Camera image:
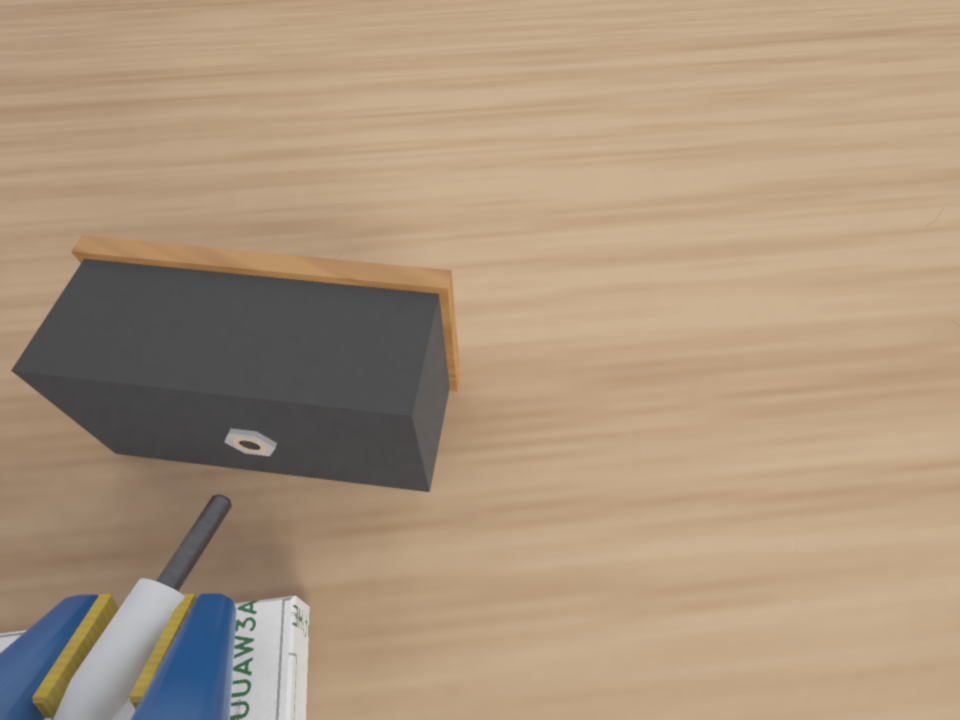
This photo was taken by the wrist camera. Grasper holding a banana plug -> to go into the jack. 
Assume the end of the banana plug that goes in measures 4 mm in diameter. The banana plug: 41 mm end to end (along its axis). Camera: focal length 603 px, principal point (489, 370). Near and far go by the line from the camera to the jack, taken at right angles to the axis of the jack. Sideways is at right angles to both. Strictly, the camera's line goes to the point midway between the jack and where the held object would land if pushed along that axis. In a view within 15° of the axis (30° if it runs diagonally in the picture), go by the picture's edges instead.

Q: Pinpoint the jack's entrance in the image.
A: (249, 445)
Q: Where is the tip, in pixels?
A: (223, 498)
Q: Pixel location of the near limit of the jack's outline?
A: (251, 441)
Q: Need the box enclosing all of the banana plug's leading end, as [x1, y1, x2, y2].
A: [216, 494, 230, 502]
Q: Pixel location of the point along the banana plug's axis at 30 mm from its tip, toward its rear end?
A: (115, 665)
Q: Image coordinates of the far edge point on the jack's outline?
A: (248, 448)
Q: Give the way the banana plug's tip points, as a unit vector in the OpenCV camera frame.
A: [0.27, -0.72, 0.64]
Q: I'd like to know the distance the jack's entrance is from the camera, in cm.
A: 13.0 cm
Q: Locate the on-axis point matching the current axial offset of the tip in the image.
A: (228, 502)
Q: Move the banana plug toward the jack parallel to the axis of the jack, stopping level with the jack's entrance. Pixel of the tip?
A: (245, 440)
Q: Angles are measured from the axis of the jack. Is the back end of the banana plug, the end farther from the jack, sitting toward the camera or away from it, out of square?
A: Toward the camera
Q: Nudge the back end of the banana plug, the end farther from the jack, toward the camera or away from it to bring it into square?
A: Away from it
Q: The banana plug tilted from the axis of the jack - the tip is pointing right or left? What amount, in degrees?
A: Right, 12 degrees
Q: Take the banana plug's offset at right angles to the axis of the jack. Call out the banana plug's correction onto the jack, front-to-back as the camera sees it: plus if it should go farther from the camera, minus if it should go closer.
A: +1.9 mm
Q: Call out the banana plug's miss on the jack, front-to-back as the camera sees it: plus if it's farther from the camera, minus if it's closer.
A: -1.9 mm
